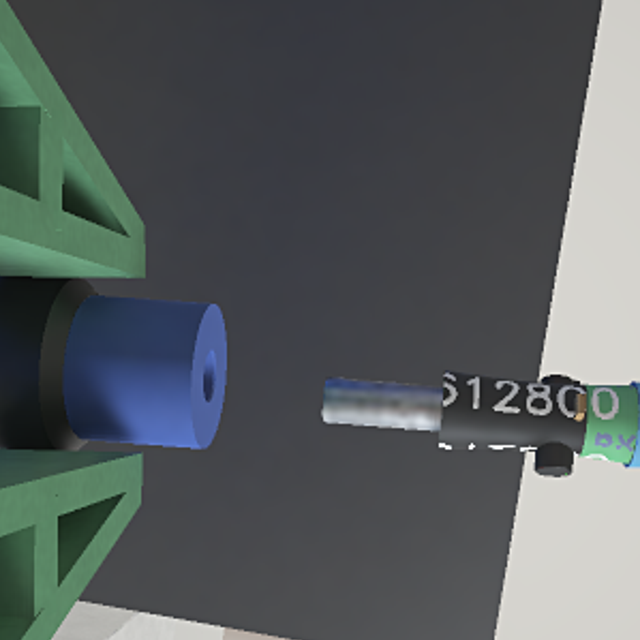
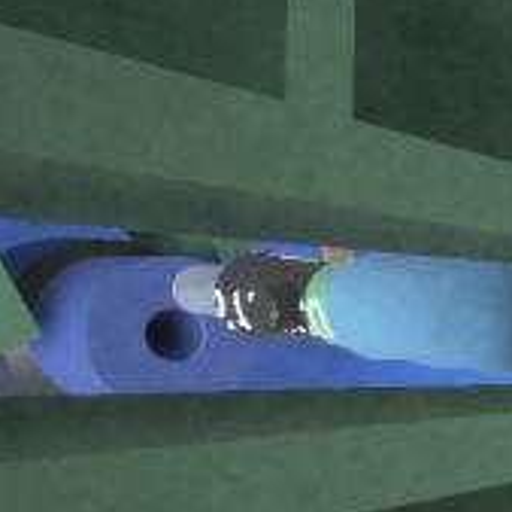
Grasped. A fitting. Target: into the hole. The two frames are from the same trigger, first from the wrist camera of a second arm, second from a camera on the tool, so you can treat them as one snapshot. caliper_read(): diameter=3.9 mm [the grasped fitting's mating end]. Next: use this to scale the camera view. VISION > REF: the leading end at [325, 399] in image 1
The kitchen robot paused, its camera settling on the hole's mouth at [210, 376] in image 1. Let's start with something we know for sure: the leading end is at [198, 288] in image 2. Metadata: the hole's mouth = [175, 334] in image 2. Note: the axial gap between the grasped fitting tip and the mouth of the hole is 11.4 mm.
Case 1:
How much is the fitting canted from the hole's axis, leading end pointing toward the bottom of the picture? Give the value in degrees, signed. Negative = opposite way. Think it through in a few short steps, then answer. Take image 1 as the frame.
Leading end at [325, 399]
20 mm back along its center line: [555, 418]
If it were straight, that would be at [556, 416]
The difference has a component of 2.1 px toward the bottom of the picture
At about 11.6 px/mm, that's 2.1 / 11.6 = 0.2 mm
Its back end leans asin(0.2 / 20) = 1° that way, so its leading end points toward the top of the picture
Answer: -1
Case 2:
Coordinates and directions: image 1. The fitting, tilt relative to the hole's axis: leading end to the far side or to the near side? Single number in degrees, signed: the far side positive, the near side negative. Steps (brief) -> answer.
If it were straight, the fitting would be seen about 83° from end-on
It's seen about 84° from end-on
Its back end leans 84 - 83 = 1° to the far side, so its leading end points to the near side
Answer: -1
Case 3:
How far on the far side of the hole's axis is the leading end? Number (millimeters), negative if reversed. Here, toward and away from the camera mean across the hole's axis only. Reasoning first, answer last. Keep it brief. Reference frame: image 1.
Image 1: leading end at [325, 399], hole at [210, 376]
Image 2: leading end at [198, 288], hole at [175, 334]
Let g be the gap along the axis, d the offset away from image 1's camera, and s the offset downward in image 1
s ≈ 1.3 mm
In image 1 it looks 9.9 mm out along the axis: 0.97 g + 0.23 d = 9.9
In image 2 it looks -3.8 mm across the axis (down is positive): 0.87 d + 0.49 s = -3.8
Solving: g = 11.4 mm, d = -5.1 mm
Answer: -5.1
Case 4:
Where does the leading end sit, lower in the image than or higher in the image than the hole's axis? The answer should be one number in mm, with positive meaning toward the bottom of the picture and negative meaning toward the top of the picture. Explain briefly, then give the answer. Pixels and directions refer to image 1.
Leading end at [325, 399], hole at [210, 376]
Gap along the axis ≈ 11.4 mm
Pushed straight in, it lands at [195, 389]
Its miss has a component of 14.6 px toward the bottom of the picture
Scale that way ≈ 11.17 px/mm
Offset = 14.6 / 11.17 = 1.3 mm
Answer: 1.3
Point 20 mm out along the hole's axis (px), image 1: [426, 392]
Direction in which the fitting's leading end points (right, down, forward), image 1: [-1.00, -0.08, 0.01]
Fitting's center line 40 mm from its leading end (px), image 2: [498, 316]
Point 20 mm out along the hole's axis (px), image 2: [297, 344]
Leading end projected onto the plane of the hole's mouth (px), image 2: [132, 286]
